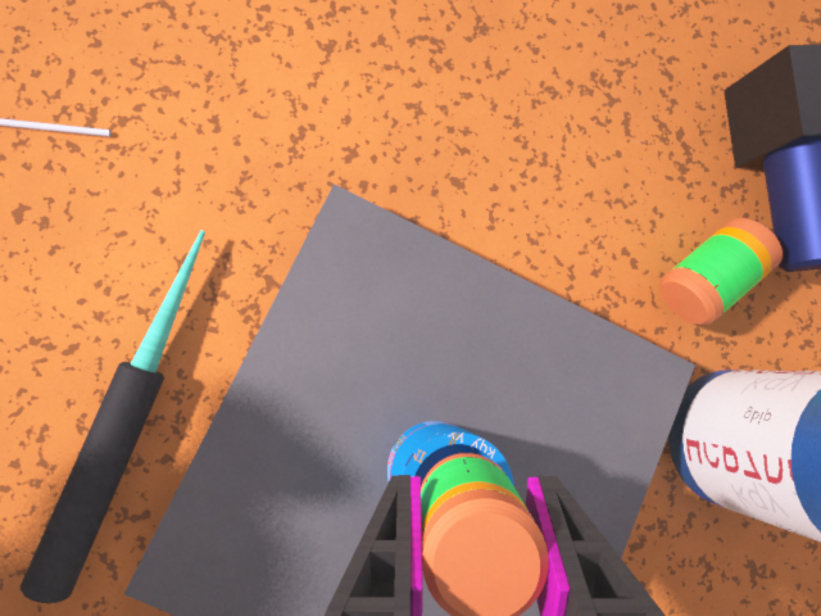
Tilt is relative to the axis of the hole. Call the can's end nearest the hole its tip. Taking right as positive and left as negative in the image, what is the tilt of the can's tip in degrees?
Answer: 8°

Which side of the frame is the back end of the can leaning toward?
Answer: Left

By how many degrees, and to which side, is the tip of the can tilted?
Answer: 8° to the right

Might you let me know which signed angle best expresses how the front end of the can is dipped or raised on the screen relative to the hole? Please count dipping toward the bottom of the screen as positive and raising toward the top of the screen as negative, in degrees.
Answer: -5°

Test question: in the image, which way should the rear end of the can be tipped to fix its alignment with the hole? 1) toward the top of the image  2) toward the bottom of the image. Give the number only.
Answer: 1

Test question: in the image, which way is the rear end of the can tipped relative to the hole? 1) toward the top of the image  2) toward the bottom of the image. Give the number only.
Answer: 2
